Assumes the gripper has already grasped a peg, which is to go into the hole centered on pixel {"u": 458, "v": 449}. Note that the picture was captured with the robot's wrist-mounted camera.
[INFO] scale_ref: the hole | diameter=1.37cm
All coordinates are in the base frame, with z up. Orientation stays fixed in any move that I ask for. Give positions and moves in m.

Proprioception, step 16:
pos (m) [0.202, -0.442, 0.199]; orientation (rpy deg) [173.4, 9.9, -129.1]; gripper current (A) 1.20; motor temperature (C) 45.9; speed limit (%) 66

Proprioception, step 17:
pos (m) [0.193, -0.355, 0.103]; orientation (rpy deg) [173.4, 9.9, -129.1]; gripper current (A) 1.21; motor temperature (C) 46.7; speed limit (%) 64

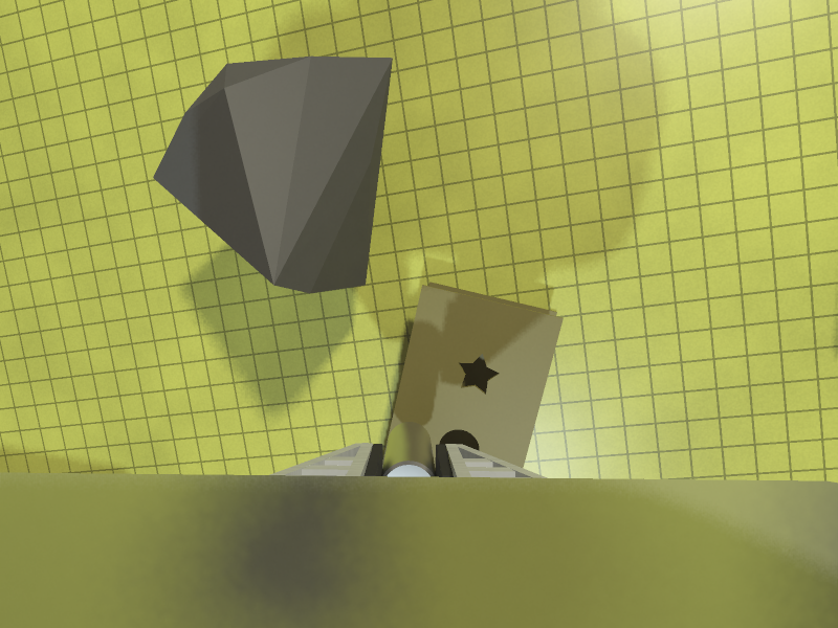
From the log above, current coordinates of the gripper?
[0.193, -0.355, 0.103]
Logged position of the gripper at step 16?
[0.202, -0.442, 0.199]
